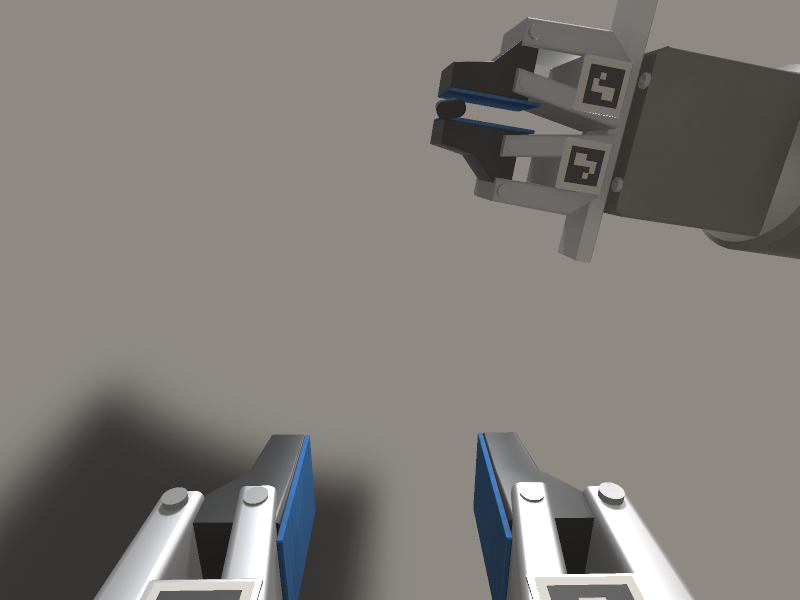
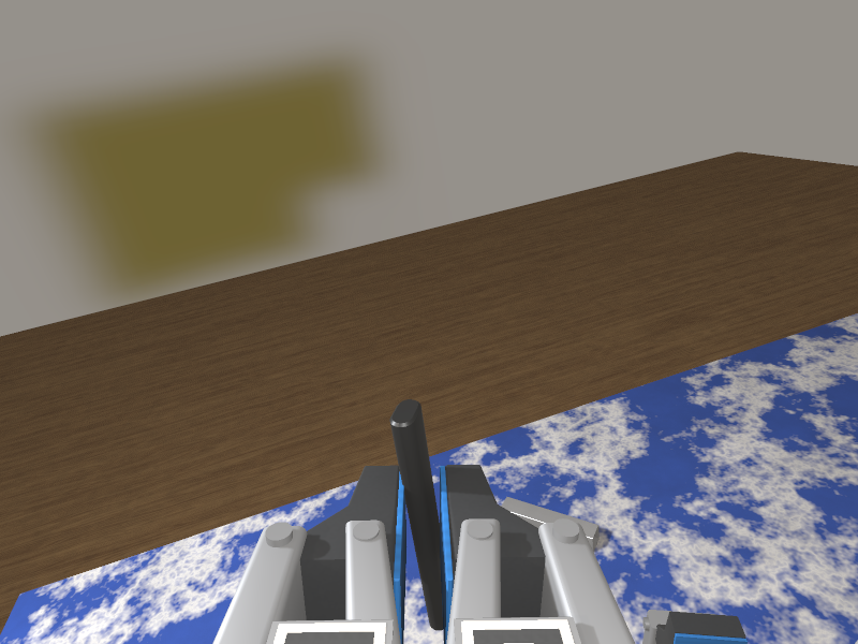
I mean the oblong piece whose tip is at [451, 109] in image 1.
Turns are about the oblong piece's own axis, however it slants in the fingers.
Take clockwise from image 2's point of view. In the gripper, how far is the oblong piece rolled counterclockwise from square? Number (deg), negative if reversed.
-18
